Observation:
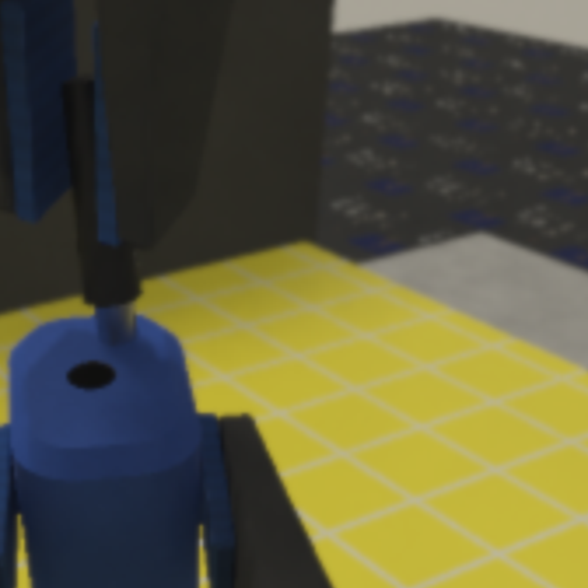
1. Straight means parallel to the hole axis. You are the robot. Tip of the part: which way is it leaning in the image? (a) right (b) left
a
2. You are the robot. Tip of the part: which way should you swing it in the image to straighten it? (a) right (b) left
b
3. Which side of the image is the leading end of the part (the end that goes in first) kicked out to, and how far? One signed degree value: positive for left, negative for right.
-4.7°
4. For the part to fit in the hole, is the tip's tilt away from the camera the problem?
No
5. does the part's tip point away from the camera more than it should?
no
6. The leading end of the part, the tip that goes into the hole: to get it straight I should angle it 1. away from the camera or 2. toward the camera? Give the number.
1
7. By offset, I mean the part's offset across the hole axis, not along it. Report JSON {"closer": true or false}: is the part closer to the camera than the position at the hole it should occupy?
{"closer": false}
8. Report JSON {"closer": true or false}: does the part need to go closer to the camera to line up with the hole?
{"closer": true}
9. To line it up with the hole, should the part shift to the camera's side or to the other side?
the camera's side
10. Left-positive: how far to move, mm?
3 mm
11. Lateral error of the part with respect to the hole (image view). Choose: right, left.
Right
